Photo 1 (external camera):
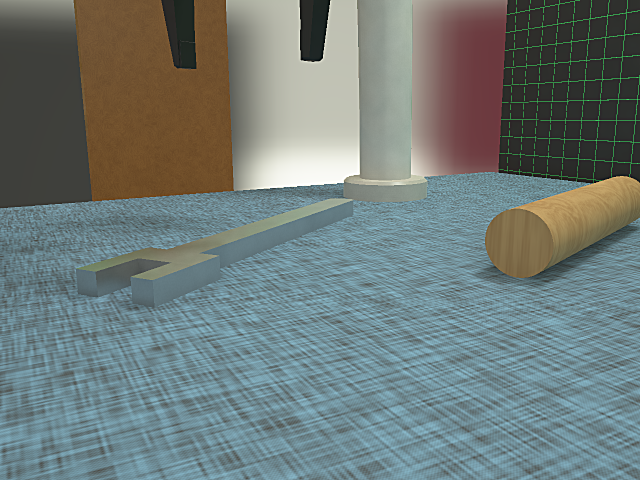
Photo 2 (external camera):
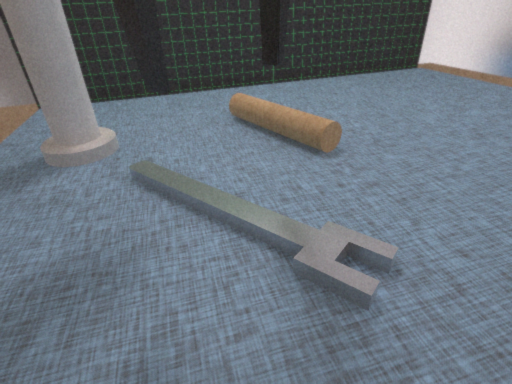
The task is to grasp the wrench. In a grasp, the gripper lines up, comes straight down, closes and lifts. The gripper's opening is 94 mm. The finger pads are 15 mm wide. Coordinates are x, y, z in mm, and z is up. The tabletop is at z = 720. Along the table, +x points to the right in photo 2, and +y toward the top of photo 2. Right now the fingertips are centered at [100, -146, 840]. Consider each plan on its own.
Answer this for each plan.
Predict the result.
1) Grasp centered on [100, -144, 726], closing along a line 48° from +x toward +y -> It's held firmly, and lifts cleanly.
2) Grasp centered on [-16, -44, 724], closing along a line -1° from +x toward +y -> A finger catches its edge, and pushes it aside.
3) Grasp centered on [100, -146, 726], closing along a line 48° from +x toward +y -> It's held firmly, and lifts cleanly.
